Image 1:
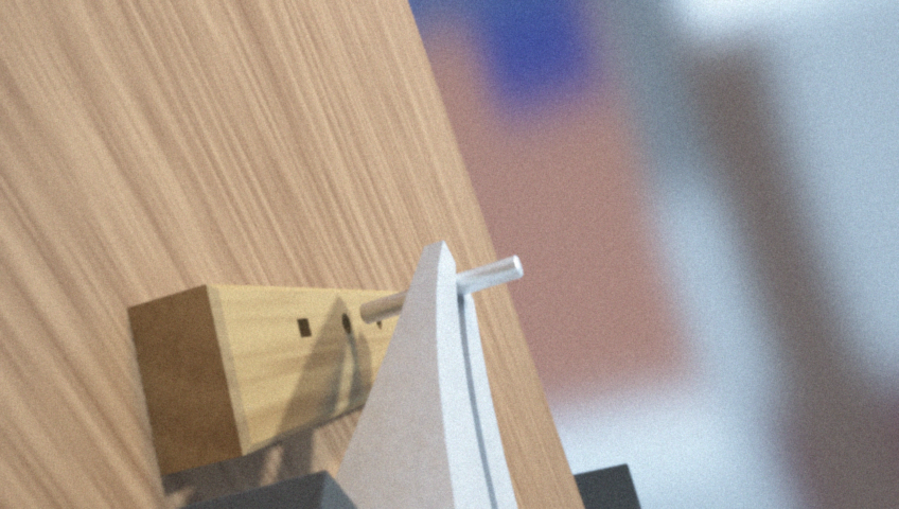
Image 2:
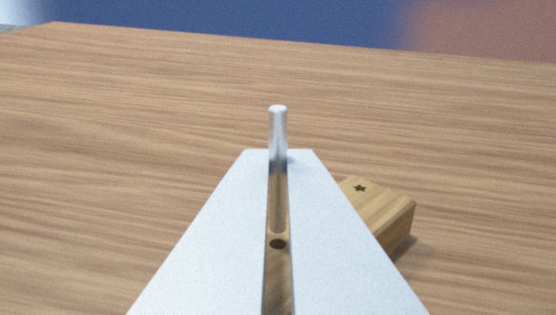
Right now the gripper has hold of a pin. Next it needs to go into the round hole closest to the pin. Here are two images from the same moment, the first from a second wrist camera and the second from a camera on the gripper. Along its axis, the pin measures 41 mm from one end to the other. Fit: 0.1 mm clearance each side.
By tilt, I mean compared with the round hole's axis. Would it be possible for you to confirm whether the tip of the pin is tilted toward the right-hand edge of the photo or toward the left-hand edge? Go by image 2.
It is tilted toward the right-hand edge.

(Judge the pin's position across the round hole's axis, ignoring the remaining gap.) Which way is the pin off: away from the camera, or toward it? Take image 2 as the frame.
away

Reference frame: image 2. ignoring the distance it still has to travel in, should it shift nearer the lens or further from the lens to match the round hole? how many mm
nearer the lens, 2 mm
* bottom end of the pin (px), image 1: [363, 314]
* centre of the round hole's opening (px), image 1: [346, 323]
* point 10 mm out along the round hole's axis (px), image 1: [383, 313]
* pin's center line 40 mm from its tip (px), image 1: [515, 267]
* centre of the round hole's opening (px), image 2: [277, 243]
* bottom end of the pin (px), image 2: [277, 229]
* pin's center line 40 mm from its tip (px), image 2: [277, 111]
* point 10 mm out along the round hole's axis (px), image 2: [279, 218]
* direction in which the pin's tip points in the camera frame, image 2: [0.00, 0.89, 0.45]
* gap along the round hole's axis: 5 mm
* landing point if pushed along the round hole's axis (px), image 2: [277, 240]
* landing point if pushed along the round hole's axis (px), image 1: [347, 319]
